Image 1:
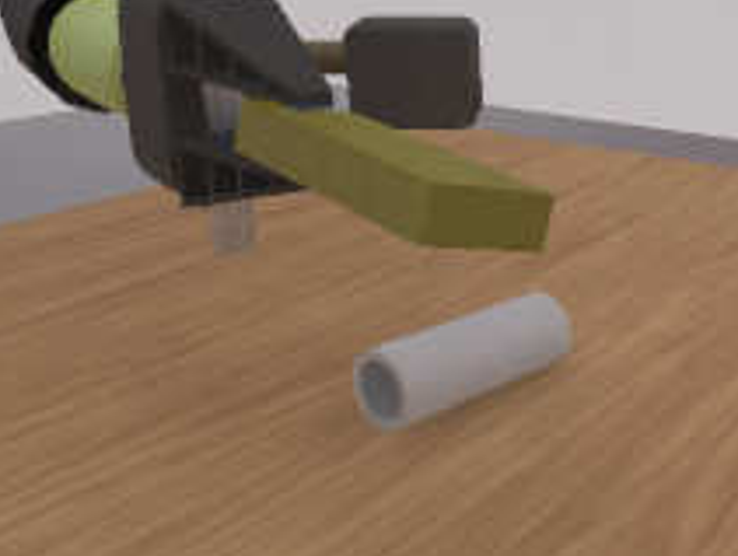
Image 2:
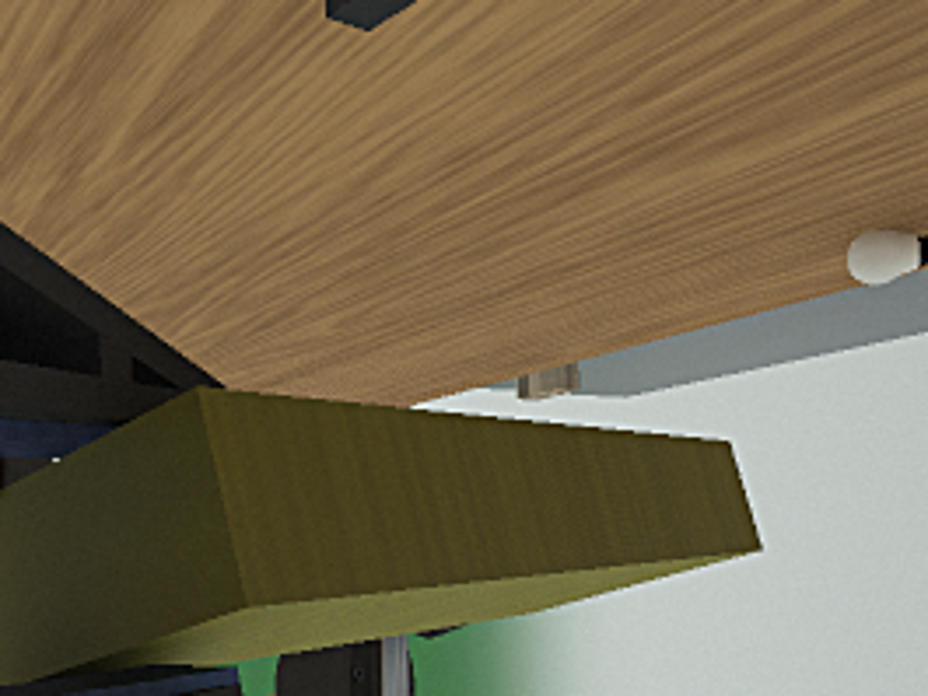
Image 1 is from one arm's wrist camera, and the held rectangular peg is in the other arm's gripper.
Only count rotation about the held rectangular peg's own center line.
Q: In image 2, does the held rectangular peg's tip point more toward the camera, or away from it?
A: Away

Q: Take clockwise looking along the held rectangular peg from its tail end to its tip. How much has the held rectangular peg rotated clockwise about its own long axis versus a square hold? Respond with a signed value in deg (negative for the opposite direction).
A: -13

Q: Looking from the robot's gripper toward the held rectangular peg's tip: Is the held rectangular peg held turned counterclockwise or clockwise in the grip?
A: Counterclockwise

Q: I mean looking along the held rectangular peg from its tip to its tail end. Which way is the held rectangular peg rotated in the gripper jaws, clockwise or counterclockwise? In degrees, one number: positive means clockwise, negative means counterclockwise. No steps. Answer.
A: +13
